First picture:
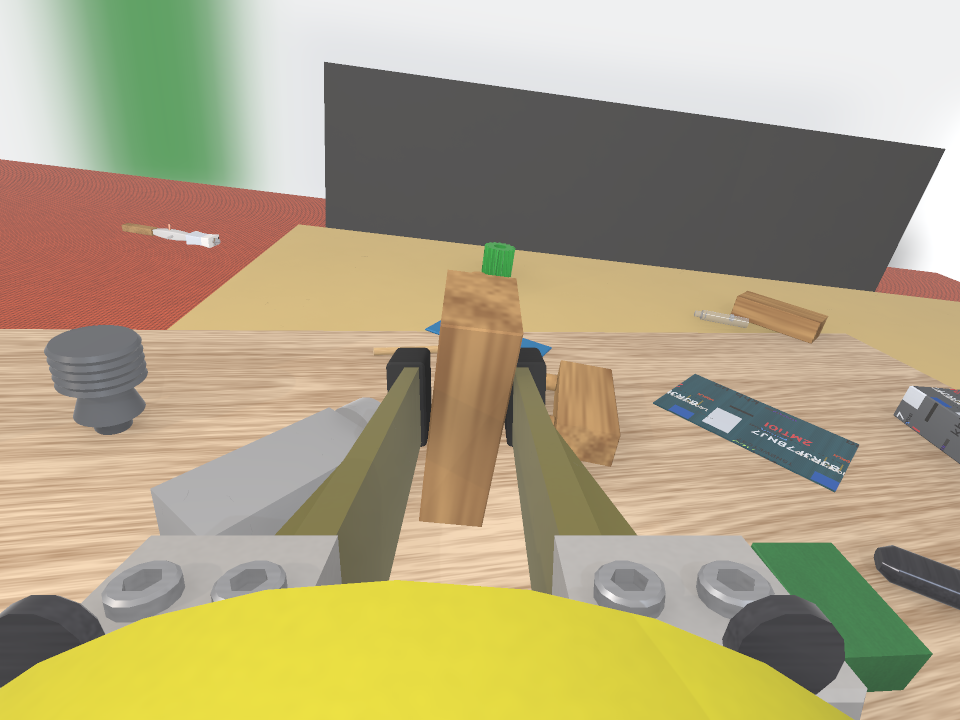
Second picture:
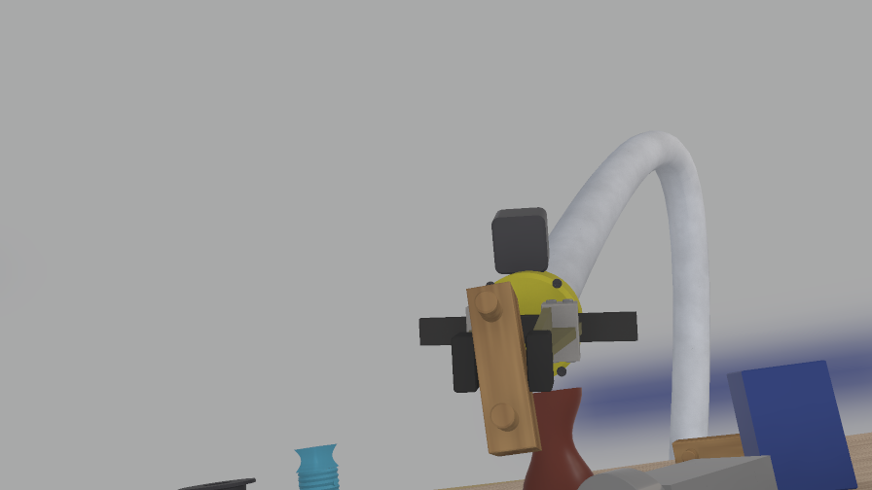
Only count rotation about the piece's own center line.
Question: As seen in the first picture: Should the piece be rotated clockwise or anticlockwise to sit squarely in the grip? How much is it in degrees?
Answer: anticlockwise, 8 degrees

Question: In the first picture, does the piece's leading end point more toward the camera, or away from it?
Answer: away
